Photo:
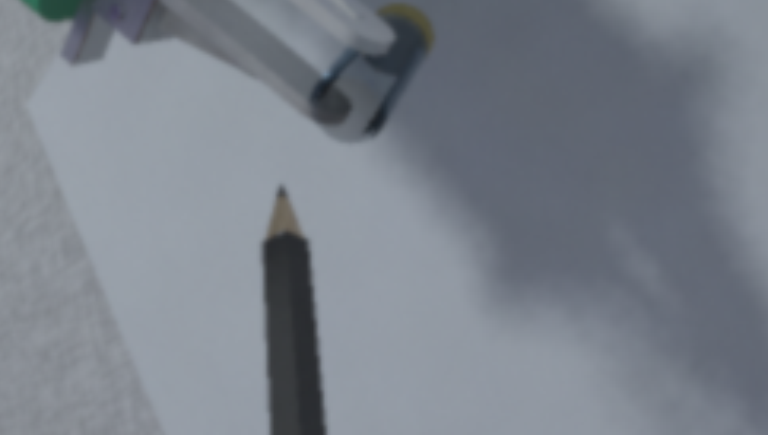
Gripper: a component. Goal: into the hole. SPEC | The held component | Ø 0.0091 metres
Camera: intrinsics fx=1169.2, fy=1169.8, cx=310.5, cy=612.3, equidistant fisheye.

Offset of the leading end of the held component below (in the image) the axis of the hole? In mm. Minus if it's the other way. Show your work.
Leading end at (281, 186), hole at (347, 108)
Gap along the axis ≈ 31.1 mm
Pushed straight in, it lands at (326, 124)
Its miss has a component of 18.4 px down in the image
Scale that way ≈ 4.47 px/mm
Offset = 18.4 / 4.47 = 4.1 mm
So: 4.1

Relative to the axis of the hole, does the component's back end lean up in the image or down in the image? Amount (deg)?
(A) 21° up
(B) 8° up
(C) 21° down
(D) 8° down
D

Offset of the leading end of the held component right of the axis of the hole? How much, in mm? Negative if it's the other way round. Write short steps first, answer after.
Leading end at (281, 186), hole at (347, 108)
Gap along the axis ≈ 31.1 mm
Pushed straight in, it lands at (326, 124)
Its miss has a component of 21.6 px left
Scale that way ≈ 4.85 px/mm
Offset = 21.6 / 4.85 = 4.5 mm
So: -4.5

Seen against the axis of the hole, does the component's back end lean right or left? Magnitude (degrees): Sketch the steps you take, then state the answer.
Leading end at (281, 186)
50 mm back along its center line: (293, 371)
If it were straight, that would be at (183, 329)
The difference has a component of 103.0 px right
At about 6.43 px/mm, that's 103.0 / 6.43 = 16.0 mm
Its back end leans asin(16.0 / 50) = 19° that way, so its leading end points left
So: 19° right
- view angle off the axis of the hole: 26°
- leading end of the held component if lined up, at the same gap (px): (305, 169)
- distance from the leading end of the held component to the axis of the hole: 6.1 mm
